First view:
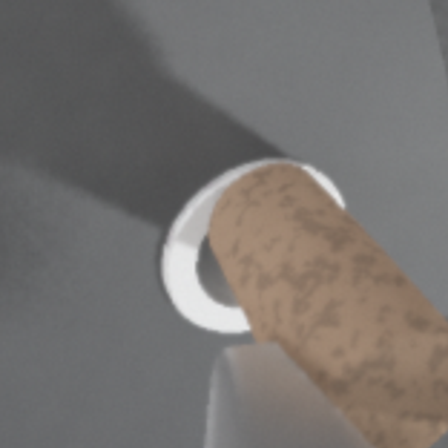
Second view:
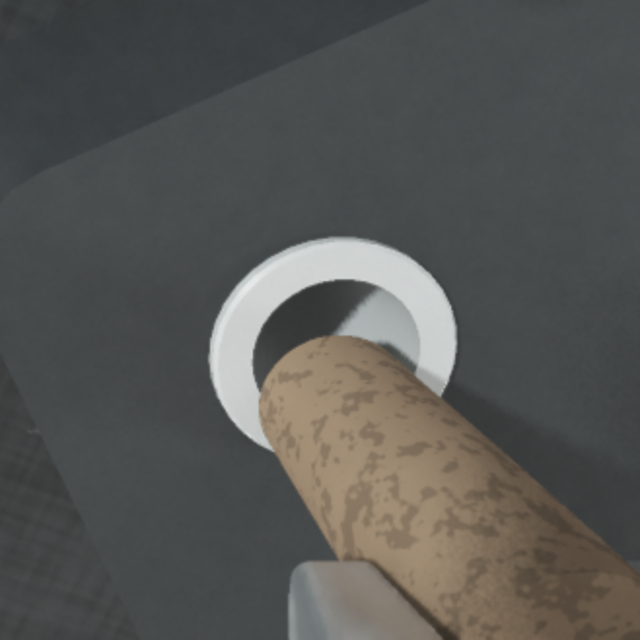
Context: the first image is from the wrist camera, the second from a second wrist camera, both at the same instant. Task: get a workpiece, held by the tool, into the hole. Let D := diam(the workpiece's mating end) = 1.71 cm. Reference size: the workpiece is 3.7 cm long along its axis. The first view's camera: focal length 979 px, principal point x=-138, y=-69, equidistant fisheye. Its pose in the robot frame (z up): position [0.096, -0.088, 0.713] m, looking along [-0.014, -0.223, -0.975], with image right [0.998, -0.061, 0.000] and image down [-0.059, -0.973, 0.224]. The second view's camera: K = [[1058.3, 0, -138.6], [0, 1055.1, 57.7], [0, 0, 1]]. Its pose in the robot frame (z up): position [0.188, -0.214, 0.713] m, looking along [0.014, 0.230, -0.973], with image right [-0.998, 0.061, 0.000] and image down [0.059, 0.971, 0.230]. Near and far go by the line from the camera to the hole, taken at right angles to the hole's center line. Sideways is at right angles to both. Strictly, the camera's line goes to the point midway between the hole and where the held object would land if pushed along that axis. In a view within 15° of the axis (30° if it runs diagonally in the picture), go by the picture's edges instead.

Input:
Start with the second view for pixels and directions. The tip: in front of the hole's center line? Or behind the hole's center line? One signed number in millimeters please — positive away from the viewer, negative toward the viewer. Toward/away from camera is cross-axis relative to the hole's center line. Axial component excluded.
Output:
4.1
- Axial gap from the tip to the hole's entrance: 0.3 mm
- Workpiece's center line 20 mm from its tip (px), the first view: x=328, y=308
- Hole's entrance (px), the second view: x=336, y=356
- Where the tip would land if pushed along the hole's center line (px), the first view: x=265, y=217
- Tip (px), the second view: x=332, y=403
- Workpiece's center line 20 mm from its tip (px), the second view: x=436, y=526
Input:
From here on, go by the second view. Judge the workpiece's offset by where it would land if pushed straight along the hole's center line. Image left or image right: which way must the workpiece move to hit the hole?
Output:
Image right
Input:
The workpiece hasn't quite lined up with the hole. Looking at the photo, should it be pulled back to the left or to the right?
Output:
It should be pulled back to the right.
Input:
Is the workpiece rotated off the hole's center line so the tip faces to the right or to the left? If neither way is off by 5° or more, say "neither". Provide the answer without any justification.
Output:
neither
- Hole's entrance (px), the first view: x=259, y=252
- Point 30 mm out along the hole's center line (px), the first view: x=356, y=397
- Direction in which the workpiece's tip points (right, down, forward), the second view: [-0.01, -0.21, 0.98]
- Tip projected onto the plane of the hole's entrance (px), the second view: x=331, y=401
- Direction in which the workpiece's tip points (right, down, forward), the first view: [0.01, -0.24, 0.97]
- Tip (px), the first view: x=266, y=218
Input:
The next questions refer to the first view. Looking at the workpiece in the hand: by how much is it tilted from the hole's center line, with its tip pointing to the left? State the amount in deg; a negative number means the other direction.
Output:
-1.2
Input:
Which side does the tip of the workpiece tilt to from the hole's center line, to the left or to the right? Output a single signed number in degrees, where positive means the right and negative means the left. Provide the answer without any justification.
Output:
1.2
